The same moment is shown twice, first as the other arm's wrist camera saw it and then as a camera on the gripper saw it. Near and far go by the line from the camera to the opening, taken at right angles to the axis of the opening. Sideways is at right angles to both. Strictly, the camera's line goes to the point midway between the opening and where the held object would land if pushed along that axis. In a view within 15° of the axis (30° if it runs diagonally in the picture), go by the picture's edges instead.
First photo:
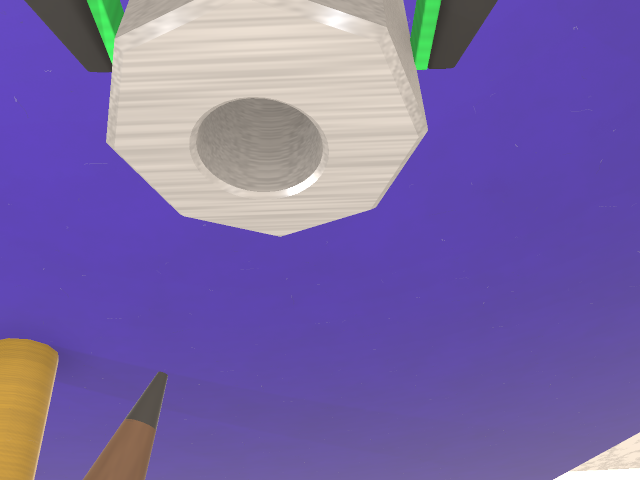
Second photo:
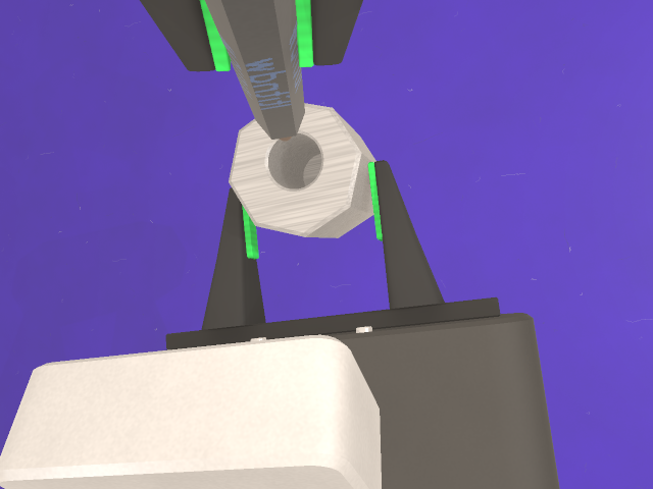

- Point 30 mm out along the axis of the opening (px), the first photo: [244, 347]
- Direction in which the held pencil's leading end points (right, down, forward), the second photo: [-0.01, 0.05, 1.00]
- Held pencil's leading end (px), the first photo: [162, 374]
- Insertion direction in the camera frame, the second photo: [0.24, 0.00, 0.97]
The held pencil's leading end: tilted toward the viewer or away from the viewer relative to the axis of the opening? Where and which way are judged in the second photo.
Away
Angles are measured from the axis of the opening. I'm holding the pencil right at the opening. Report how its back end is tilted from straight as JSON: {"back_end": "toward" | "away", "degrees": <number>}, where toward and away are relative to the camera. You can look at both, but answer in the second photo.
{"back_end": "toward", "degrees": 11}
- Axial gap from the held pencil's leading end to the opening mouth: 33.3 mm
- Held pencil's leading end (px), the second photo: [286, 139]
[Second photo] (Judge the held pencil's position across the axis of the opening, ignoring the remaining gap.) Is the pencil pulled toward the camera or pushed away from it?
pulled
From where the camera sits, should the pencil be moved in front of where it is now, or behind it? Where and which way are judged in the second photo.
behind
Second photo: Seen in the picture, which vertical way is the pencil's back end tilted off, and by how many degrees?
Up, 9°
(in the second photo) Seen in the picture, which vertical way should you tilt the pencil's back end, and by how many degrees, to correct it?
Down, 9°
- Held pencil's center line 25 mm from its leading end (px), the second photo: [279, 112]
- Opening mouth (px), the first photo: [259, 153]
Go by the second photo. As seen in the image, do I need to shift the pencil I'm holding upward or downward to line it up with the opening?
downward
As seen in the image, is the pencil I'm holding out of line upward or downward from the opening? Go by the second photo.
upward
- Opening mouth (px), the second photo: [293, 160]
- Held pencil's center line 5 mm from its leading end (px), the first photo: [142, 420]
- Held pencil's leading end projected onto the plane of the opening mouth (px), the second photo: [318, 158]
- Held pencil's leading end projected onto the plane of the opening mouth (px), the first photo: [201, 150]
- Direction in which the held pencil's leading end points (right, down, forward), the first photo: [0.24, -0.78, 0.58]
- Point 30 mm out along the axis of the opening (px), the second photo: [261, 145]
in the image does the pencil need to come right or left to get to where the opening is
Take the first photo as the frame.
right
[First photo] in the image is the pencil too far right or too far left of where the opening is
too far left
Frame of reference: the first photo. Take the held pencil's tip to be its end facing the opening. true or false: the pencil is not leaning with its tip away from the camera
true
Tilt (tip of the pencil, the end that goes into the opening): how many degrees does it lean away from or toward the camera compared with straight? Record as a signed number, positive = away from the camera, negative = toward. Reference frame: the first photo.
-4°
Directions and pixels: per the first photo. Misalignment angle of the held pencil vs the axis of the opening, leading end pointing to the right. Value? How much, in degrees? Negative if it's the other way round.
14
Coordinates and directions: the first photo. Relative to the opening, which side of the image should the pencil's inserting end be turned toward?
Left
